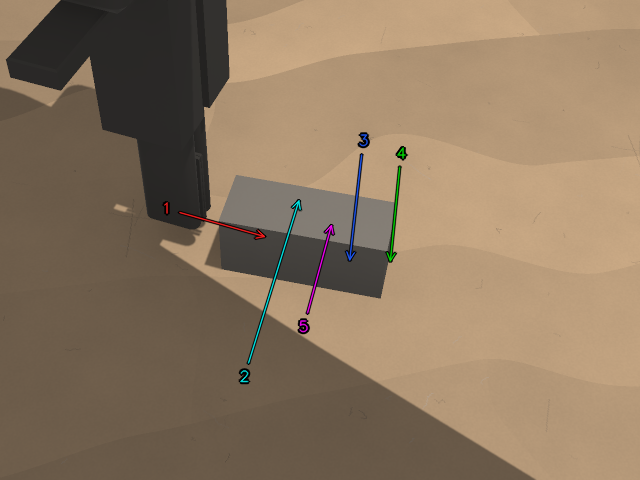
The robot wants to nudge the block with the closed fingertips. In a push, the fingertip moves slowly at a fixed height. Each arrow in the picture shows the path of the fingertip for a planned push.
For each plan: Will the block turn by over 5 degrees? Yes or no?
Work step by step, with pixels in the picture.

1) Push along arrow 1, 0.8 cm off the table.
Center of mass: (308, 236)
Path: (179, 212) to (264, 236)
Looking along the push, its line passes 0.2 cm right of the center of mass.
That leaves almost no lever to turn it.
Answer: No
